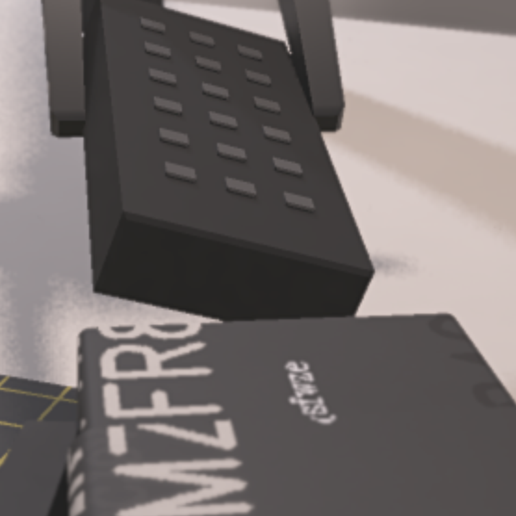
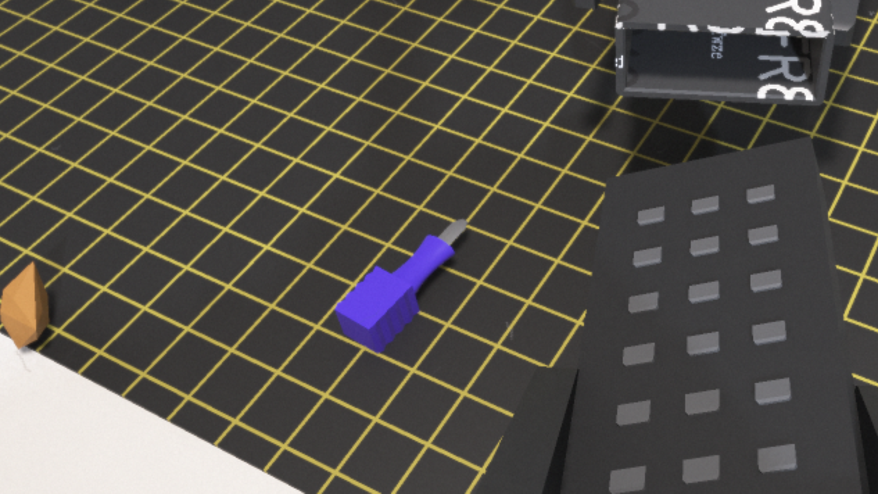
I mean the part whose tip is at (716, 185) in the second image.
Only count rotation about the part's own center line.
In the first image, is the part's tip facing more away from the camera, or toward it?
toward
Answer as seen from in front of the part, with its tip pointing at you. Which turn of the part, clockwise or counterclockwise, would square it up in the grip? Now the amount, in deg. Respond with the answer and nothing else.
counterclockwise, 17.4 degrees
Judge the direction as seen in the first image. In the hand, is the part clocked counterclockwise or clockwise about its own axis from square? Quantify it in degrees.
clockwise, 17.4 degrees
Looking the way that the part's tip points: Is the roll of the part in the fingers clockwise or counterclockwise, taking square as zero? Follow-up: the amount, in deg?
counterclockwise, 17.4 degrees
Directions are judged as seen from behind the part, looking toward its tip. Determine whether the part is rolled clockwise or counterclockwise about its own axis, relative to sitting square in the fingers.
counterclockwise
